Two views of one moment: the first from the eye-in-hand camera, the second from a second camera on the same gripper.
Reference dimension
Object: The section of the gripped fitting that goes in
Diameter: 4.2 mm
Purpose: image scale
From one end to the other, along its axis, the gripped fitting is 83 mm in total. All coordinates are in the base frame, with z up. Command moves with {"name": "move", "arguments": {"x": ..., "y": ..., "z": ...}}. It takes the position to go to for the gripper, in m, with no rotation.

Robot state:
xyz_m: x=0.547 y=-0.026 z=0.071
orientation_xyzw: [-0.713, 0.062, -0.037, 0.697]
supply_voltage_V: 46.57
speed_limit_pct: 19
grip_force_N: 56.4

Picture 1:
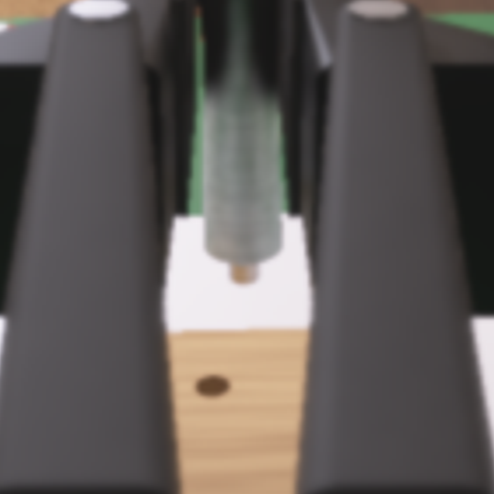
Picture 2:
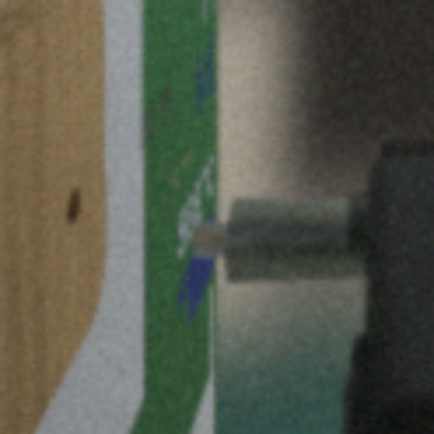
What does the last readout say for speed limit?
19%
